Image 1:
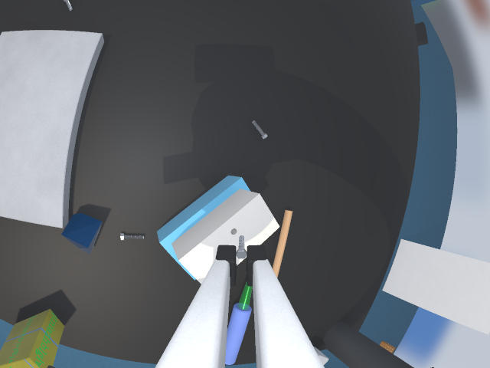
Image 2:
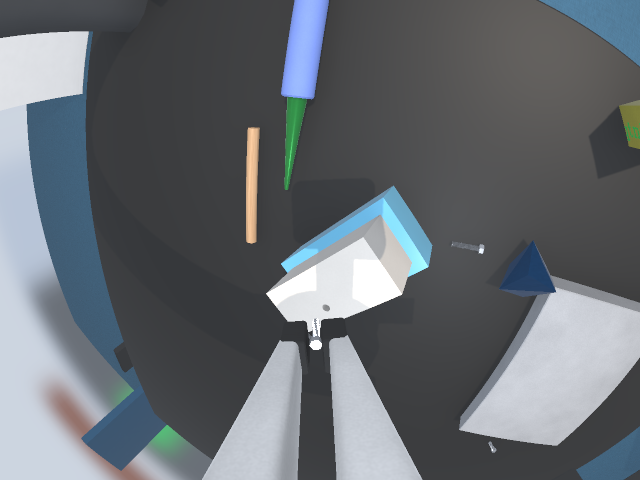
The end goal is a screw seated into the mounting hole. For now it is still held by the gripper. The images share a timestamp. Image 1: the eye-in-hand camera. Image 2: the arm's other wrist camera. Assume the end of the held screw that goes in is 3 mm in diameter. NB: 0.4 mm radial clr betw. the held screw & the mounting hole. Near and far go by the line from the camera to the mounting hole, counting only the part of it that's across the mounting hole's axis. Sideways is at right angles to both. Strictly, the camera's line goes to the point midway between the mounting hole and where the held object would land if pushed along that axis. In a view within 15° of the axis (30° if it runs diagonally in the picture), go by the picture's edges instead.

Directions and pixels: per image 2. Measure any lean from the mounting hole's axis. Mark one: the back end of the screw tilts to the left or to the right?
right
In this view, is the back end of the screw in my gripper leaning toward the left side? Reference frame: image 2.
No
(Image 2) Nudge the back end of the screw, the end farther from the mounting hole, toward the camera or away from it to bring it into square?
Away from it
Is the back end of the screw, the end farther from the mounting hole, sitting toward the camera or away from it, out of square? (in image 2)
Toward the camera
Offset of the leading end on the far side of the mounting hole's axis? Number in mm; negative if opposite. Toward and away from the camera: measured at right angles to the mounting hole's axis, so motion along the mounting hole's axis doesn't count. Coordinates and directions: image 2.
-0.3
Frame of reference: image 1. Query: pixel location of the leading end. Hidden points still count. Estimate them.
[241, 237]
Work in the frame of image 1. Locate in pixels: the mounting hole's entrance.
[233, 231]
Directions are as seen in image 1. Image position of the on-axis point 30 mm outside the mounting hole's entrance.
[259, 249]
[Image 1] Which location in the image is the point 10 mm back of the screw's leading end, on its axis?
[241, 246]
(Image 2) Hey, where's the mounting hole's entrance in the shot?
[326, 307]
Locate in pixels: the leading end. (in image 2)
[316, 321]
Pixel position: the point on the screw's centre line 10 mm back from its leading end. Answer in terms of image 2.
[316, 333]
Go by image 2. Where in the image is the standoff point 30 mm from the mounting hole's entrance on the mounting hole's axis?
[294, 351]
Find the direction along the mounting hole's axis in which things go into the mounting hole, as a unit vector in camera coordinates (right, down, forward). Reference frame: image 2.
[0.42, -0.39, 0.82]
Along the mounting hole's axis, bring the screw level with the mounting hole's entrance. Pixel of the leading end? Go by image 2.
[326, 307]
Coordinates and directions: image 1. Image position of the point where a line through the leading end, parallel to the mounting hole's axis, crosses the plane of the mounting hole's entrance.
[233, 232]
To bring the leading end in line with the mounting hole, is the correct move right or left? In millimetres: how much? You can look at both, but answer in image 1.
0.0 mm
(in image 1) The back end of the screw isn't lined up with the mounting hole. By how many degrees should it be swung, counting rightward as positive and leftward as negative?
+25.2°
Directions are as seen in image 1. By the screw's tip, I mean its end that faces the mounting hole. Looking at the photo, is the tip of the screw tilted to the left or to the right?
To the right.
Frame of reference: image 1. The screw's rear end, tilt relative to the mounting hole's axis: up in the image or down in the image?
down
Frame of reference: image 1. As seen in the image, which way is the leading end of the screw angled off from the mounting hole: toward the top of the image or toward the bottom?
top
